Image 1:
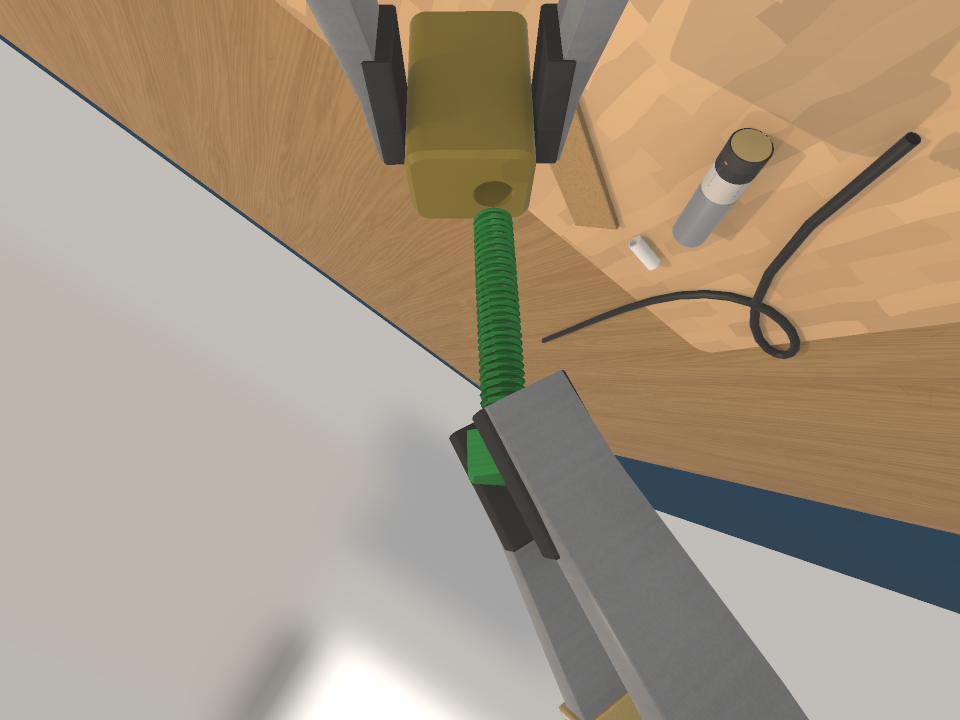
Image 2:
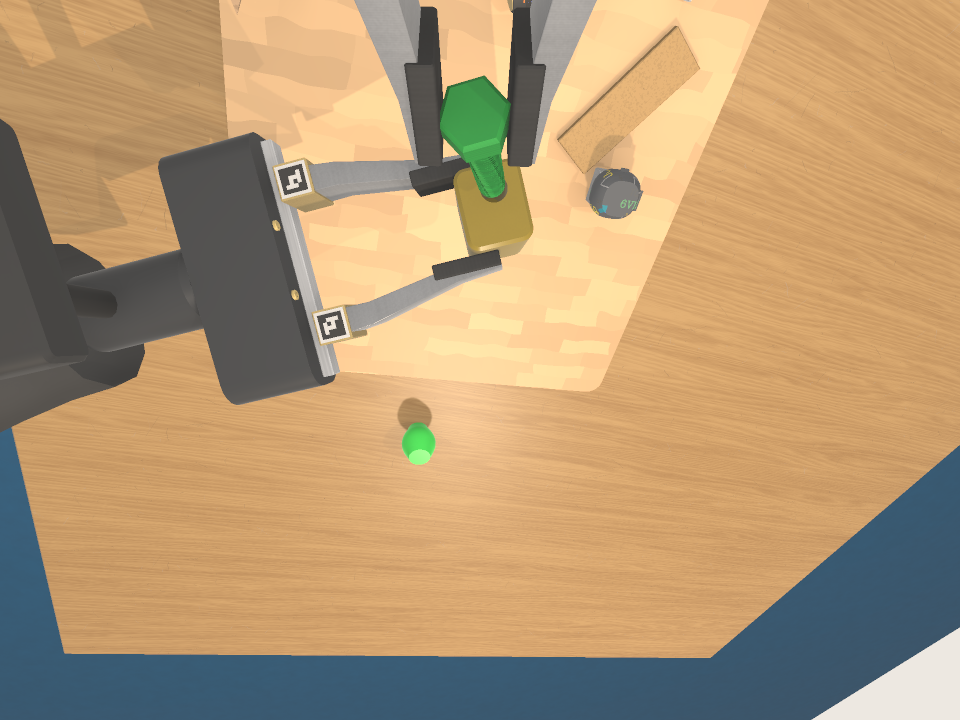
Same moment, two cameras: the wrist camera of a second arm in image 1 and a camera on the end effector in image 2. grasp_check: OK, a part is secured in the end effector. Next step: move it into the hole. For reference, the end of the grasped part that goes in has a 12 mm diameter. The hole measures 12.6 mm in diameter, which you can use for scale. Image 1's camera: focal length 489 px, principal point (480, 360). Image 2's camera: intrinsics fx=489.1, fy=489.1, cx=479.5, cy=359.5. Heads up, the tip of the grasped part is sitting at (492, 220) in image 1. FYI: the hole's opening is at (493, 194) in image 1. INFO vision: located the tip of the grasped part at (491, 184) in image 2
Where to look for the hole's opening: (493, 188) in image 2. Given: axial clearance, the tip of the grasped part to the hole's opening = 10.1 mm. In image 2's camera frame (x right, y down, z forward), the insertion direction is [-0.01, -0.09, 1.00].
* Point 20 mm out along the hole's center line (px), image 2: (495, 175)
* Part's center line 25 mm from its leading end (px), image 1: (497, 292)

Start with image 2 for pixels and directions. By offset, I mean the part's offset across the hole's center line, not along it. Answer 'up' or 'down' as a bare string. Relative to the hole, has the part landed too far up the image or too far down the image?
down

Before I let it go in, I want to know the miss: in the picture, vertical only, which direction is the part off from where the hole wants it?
Down
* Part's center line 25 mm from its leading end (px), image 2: (487, 167)
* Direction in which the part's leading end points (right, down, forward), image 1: [-0.04, -0.91, 0.40]
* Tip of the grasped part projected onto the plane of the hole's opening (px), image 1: (491, 191)

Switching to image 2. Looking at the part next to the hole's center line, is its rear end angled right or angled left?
Left

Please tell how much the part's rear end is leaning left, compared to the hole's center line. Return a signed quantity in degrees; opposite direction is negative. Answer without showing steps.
6
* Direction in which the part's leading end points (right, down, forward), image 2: [0.09, -0.09, 0.99]
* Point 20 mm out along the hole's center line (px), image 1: (495, 252)
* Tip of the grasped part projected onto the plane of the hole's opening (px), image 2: (490, 190)

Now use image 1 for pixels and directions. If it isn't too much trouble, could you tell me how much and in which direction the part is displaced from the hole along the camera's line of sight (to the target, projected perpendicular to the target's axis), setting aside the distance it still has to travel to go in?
1.5 mm toward the camera

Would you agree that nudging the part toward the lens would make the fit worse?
Yes
